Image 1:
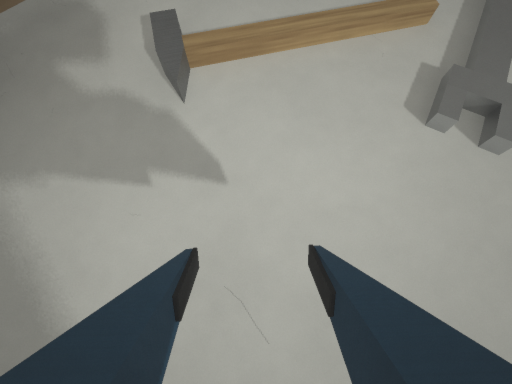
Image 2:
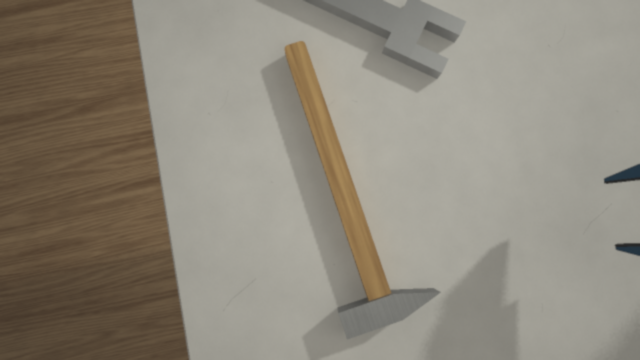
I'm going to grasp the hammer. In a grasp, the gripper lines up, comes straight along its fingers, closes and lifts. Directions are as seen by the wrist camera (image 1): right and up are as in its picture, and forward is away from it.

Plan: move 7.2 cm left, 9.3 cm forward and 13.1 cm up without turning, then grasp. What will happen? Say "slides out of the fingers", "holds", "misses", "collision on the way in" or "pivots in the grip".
holds
